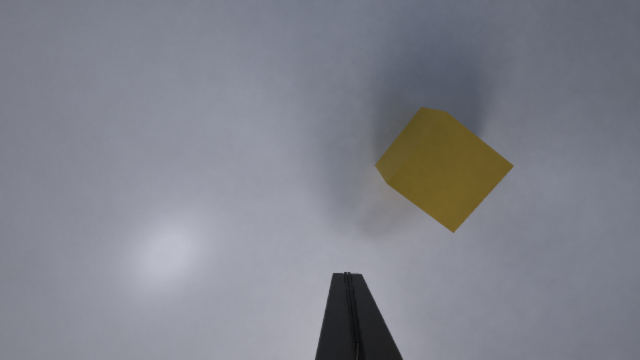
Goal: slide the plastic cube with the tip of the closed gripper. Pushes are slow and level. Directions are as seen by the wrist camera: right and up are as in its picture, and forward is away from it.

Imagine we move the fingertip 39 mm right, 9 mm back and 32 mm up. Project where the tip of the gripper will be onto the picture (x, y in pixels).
[466, 193]

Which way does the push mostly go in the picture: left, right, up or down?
right

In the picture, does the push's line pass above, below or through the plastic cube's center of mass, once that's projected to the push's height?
Below it

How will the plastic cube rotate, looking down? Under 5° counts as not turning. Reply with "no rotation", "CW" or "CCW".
CCW

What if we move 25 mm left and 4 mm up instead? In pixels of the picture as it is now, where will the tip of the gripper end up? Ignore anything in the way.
[276, 269]
